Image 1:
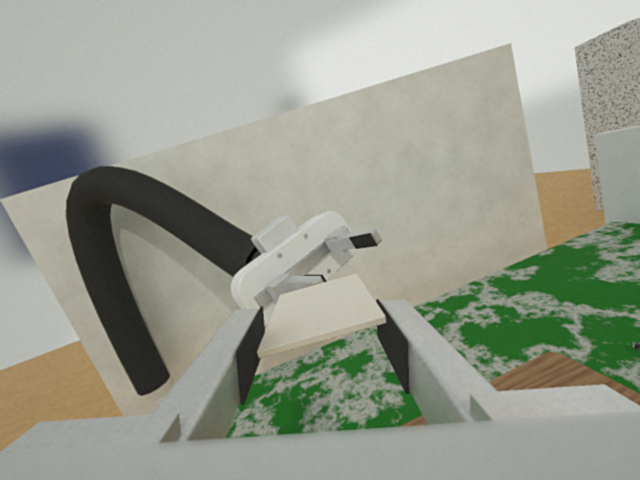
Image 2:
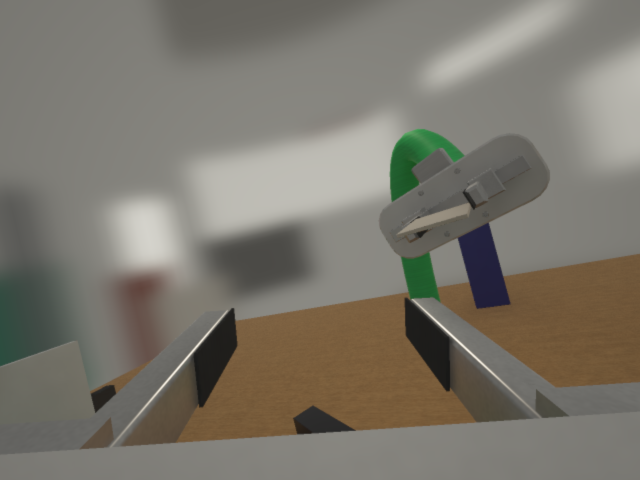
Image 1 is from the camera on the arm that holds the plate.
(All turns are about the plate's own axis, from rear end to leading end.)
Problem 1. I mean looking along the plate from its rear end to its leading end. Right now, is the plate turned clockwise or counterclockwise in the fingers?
counterclockwise
